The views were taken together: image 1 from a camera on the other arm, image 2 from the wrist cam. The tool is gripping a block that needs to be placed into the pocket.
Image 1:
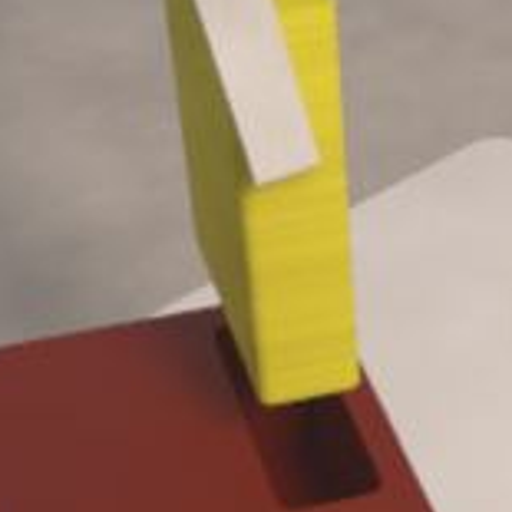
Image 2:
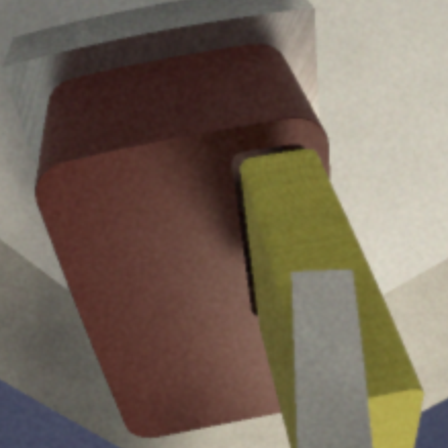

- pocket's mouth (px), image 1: x=292, y=404
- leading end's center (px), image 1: x=273, y=306
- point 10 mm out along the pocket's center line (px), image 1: x=288, y=361
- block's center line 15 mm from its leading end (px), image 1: x=266, y=237
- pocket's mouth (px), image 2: x=275, y=238
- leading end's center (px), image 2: x=285, y=250
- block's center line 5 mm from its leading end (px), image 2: x=289, y=262
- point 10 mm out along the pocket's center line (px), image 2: x=283, y=260
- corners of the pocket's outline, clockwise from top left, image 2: x=230, y=154, x=305, y=142, x=311, y=306, x=252, y=317
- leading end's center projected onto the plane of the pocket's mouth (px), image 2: x=273, y=212
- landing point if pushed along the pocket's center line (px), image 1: x=280, y=377

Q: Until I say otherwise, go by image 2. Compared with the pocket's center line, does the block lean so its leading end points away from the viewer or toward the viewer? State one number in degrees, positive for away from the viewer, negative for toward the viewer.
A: -0.2

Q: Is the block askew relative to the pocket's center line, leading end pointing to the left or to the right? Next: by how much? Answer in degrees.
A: right, 0.1°

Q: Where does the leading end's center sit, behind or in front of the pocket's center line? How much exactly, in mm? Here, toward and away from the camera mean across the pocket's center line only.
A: in front, 9.1 mm

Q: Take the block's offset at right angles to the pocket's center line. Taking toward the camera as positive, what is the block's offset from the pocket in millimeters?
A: 9.1 mm
